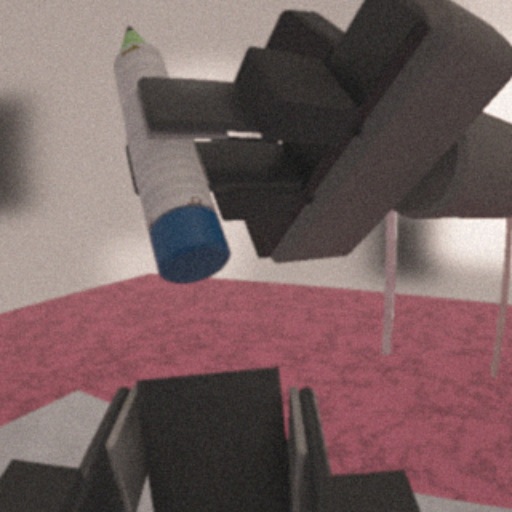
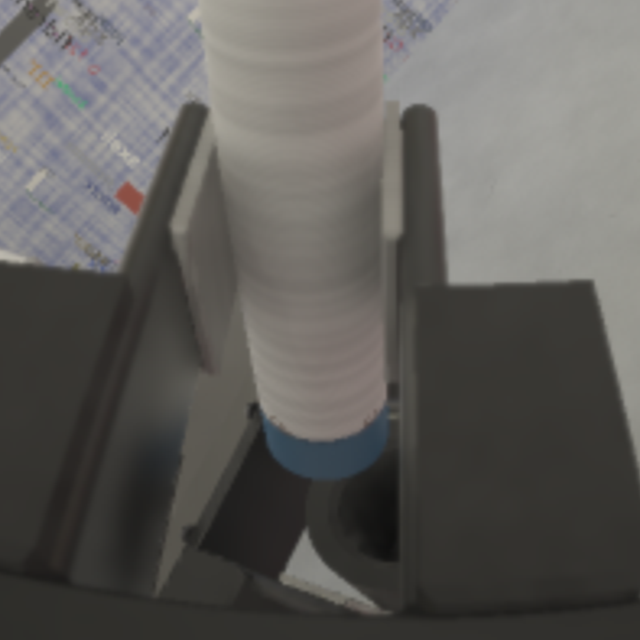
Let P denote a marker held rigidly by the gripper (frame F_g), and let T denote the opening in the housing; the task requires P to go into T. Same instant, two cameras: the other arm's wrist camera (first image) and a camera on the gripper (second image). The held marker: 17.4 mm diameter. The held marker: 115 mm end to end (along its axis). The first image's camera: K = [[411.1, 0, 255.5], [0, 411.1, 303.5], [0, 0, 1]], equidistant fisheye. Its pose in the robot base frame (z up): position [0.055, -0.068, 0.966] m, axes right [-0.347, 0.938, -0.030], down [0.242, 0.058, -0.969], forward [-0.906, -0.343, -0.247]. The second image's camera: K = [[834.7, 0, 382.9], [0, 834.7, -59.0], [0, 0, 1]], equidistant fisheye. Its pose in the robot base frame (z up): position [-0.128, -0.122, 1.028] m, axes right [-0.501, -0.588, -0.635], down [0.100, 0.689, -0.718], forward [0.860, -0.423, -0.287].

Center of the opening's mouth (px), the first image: [207, 374]
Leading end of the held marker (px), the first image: [196, 267]
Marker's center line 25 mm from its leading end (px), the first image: [171, 185]
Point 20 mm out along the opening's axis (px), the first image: [199, 288]
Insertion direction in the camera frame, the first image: [0.11, 0.98, -0.14]
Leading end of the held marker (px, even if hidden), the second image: [327, 434]
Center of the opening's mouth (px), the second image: [398, 500]
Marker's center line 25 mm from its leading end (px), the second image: [316, 325]
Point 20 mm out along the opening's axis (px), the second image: [359, 452]
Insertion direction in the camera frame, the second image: [0.30, 0.84, 0.46]
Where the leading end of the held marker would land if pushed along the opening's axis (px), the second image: [378, 494]
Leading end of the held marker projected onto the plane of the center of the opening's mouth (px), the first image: [205, 374]
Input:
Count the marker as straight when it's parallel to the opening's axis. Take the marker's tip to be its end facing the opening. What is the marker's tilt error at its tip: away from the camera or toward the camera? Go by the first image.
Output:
The tip is off by 14° toward the camera.
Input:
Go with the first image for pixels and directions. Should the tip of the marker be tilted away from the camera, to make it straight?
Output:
Yes
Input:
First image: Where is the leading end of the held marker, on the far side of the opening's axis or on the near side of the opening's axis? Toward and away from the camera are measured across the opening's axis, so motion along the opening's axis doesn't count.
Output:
Near side
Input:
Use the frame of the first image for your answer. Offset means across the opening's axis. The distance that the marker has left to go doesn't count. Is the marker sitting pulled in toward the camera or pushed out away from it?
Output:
Pulled in toward the camera, 3.8 mm.
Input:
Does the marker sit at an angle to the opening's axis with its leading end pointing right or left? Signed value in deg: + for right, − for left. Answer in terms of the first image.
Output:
11
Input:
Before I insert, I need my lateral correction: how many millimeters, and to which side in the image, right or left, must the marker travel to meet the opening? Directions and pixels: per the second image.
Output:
3.5 mm, right
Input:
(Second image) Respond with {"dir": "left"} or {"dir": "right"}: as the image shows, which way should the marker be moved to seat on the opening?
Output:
{"dir": "right"}
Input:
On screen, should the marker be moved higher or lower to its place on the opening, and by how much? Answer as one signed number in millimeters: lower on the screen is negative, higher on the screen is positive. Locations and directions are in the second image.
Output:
-1.5 mm
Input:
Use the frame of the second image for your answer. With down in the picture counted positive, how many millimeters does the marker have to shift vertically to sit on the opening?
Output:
1.5 mm
